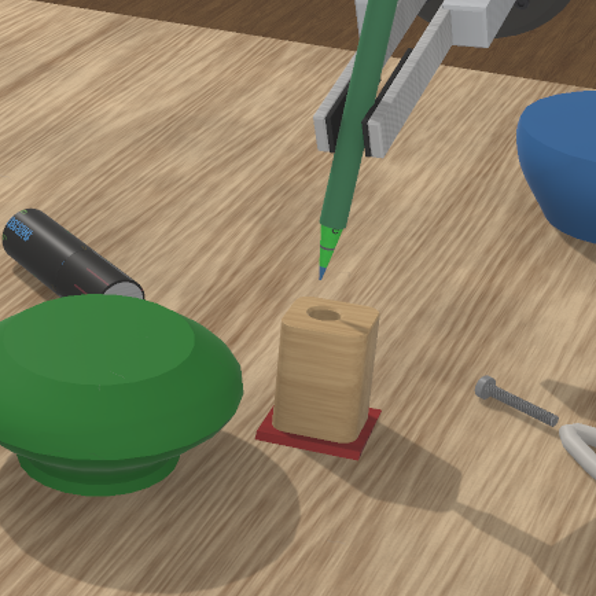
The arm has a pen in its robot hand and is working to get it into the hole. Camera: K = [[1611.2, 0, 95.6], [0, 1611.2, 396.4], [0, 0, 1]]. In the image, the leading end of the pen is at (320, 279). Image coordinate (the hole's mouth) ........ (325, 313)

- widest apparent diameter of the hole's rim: 32 px
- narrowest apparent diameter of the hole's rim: 12 px
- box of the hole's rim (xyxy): [309, 306, 341, 319]
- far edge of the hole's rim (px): (325, 307)
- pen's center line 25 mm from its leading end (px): (337, 203)
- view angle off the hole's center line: 67°
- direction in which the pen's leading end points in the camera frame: [-0.15, 0.89, 0.42]
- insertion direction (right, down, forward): [-0.03, 0.89, 0.45]
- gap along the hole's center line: 10 mm
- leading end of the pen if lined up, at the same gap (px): (328, 284)
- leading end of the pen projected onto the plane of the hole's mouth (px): (317, 308)

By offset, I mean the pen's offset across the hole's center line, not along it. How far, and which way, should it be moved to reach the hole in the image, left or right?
3 mm right

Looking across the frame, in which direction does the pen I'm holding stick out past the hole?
To the left.

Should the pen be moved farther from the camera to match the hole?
No

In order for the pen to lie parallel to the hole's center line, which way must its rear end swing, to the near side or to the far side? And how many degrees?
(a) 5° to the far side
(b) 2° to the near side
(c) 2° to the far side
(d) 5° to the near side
b

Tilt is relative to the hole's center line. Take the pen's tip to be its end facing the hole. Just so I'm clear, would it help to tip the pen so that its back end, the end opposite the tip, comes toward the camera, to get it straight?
Yes
